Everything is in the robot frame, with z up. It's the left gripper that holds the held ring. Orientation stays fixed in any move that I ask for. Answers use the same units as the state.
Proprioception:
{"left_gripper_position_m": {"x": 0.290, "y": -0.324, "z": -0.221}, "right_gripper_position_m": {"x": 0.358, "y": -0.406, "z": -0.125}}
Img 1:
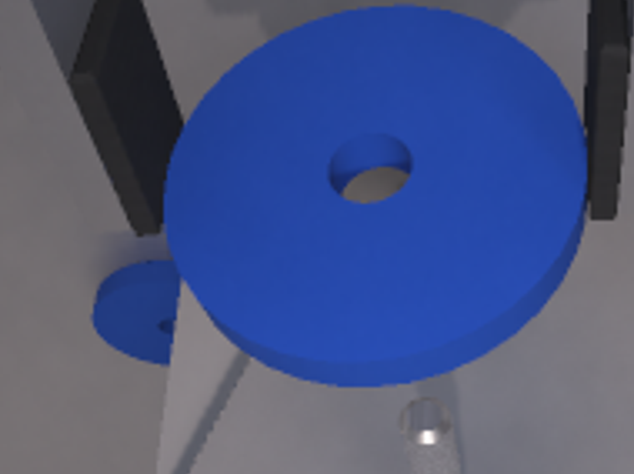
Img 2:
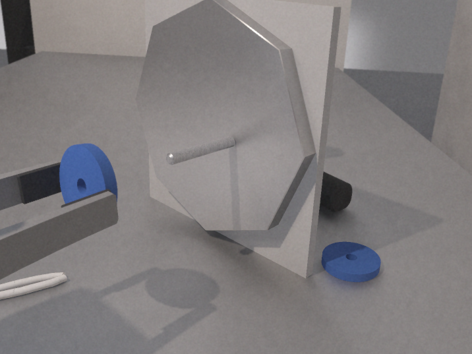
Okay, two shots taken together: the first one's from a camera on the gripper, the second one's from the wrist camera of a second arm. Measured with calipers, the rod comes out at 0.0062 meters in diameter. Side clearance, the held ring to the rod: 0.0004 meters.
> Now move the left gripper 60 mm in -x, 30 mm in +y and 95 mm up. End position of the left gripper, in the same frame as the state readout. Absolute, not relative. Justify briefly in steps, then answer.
Now at {"x": 0.290, "y": -0.324, "z": -0.221}
Move by {"x": -0.060, "y": 0.030, "z": 0.095}
x: 0.290 - 0.060 = 0.230
y: -0.324 + 0.030 = -0.294
z: -0.221 + 0.095 = -0.126
Answer: {"x": 0.230, "y": -0.294, "z": -0.126}
